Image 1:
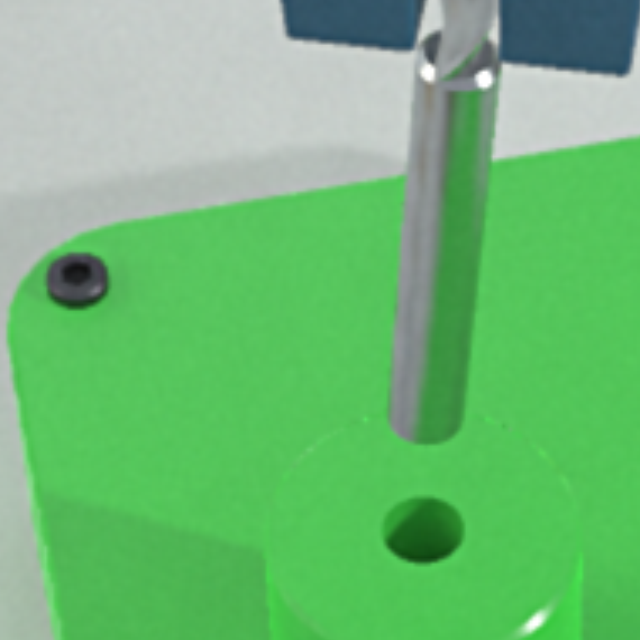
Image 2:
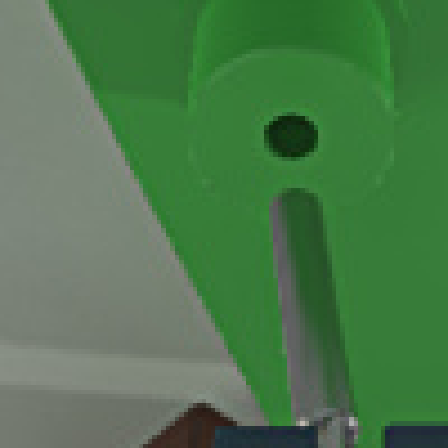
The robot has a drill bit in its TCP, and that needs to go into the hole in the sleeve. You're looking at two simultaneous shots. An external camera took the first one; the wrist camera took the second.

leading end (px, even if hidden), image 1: (425, 418)
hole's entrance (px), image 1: (423, 530)
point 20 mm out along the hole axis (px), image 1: (417, 316)
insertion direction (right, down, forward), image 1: [0.04, 0.65, 0.75]
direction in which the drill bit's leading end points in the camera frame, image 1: [-0.03, 0.64, 0.77]
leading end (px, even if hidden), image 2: (295, 207)
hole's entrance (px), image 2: (291, 137)
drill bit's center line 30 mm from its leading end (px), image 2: (326, 424)
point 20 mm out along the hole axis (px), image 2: (290, 258)
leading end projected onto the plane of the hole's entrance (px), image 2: (295, 141)
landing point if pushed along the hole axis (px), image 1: (427, 536)
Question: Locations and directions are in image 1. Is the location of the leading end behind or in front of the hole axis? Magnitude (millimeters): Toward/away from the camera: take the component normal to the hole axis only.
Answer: in front, 0.5 mm
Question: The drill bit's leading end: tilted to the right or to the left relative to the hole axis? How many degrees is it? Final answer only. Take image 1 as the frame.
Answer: left, 4°
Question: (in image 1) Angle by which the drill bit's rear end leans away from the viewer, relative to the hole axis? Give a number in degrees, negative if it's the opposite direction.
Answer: -1
